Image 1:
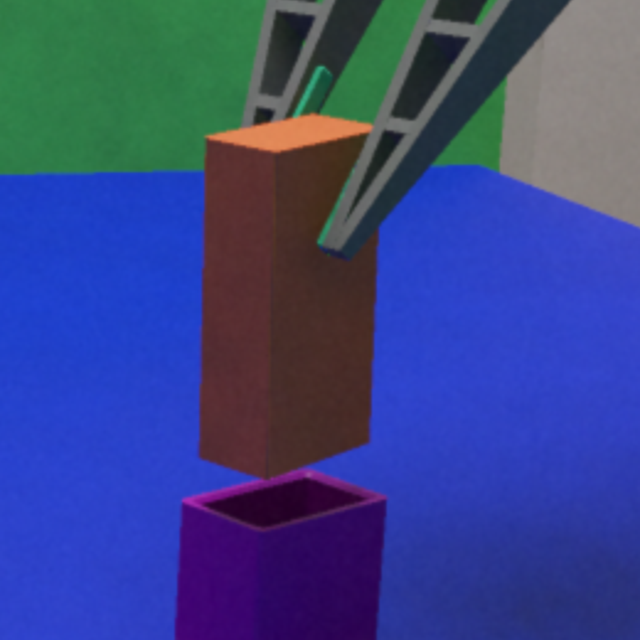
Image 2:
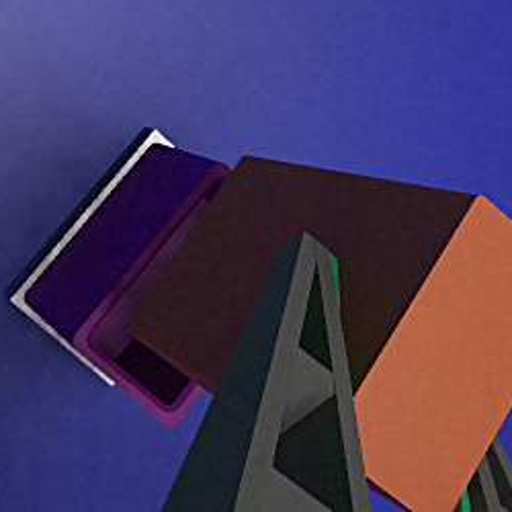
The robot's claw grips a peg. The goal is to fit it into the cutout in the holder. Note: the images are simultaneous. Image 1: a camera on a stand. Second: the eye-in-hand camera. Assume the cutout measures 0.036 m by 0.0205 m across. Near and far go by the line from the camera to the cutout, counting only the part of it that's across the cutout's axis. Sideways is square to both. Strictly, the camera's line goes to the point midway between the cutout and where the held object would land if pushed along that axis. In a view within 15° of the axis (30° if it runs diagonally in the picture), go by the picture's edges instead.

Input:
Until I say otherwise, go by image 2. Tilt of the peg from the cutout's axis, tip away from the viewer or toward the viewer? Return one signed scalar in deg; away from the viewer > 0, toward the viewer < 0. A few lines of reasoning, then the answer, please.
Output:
If it were straight, the peg would be seen about 25° from end-on
It's seen about 25° from end-on
Its back end leans 25 - 25 = 0°
Final answer: 0

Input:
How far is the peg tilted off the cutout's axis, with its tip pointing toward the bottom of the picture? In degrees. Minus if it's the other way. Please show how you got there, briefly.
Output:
Tip at [227, 271]
50 mm back along its center line: [375, 327]
If it were straight, that would be at [365, 343]
The difference has a component of 18.5 px toward the top of the picture
At about 7.53 px/mm, that's 18.5 / 7.53 = 2.5 mm
Its back end leans asin(2.5 / 50) = 3° that way, so its tip points toward the bottom of the picture
Final answer: 3

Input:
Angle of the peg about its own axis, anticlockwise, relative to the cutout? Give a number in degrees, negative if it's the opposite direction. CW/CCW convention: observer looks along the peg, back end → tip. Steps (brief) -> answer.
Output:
Across its tip, its midline runs from [167, 361] to [285, 186]
Matched to the cutout, that would run from [162, 357] to [289, 190]
So it's rolled about 4° anticlockwise
Final answer: 4
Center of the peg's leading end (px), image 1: [285, 450]
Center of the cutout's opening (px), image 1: [285, 498]
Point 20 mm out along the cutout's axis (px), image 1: [290, 412]
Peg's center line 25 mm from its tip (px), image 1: [288, 340]
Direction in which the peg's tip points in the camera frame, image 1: [0.00, 0.96, 0.28]
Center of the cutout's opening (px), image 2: [196, 293]
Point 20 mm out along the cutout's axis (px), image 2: [238, 318]
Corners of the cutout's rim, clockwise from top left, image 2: [220, 178], [296, 249], [171, 410], [88, 340]
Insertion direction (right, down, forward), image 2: [-0.42, 0.02, 0.91]
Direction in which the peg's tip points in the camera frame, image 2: [-0.44, 0.06, 0.89]
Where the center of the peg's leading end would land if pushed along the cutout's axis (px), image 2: [200, 257]
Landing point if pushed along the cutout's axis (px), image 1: [281, 507]
